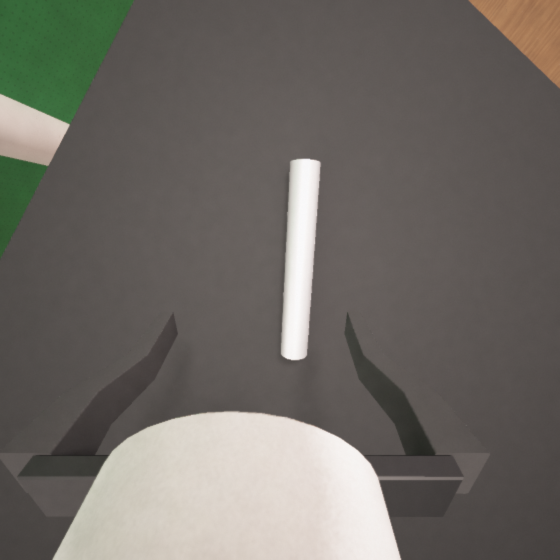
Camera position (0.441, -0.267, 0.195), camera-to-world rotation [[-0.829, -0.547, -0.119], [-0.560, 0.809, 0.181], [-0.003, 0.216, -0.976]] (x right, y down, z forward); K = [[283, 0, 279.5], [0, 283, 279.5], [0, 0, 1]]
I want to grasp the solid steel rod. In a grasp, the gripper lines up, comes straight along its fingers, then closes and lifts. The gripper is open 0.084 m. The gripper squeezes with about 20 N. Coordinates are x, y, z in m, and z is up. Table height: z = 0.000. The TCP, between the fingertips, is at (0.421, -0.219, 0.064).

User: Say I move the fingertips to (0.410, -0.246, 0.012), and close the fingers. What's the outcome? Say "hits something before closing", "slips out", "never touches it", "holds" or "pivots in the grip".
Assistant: holds

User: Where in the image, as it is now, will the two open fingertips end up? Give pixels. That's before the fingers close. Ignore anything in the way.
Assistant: (239, 271) and (366, 271)

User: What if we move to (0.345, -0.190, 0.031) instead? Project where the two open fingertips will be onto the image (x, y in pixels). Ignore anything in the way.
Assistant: (272, 401) and (401, 401)

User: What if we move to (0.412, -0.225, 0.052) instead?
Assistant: (204, 315) and (361, 315)

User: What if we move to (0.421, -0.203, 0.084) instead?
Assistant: (141, 368) and (334, 368)

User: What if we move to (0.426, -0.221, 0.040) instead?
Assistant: (183, 300) and (330, 300)
